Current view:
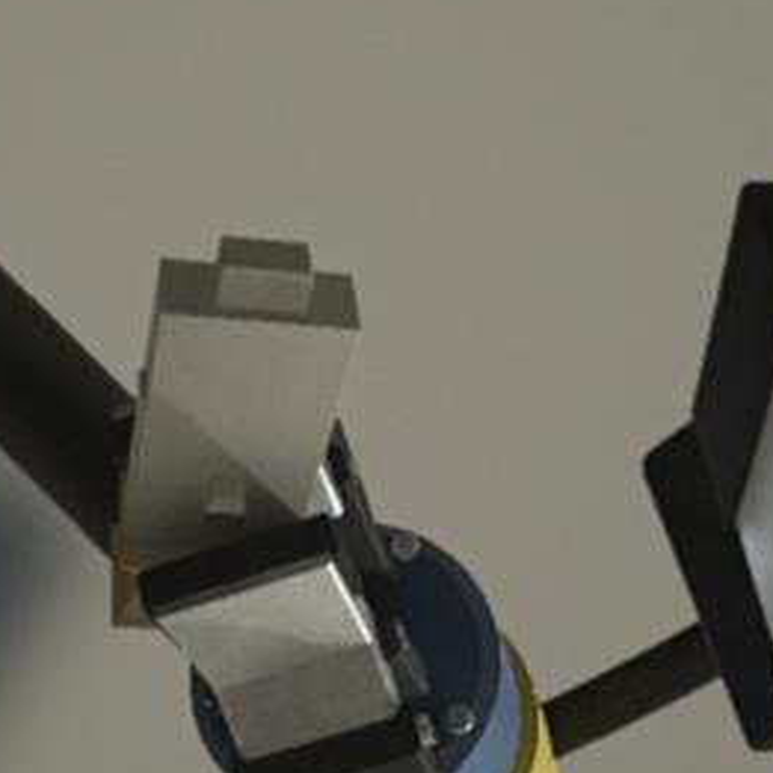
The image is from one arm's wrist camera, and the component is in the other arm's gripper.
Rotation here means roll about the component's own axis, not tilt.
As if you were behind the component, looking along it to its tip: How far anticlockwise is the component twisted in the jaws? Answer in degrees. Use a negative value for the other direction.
11
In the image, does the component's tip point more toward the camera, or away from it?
Toward
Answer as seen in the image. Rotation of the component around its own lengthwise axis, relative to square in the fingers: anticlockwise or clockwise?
Clockwise
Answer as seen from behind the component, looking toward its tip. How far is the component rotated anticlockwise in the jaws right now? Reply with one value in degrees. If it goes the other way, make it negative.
11
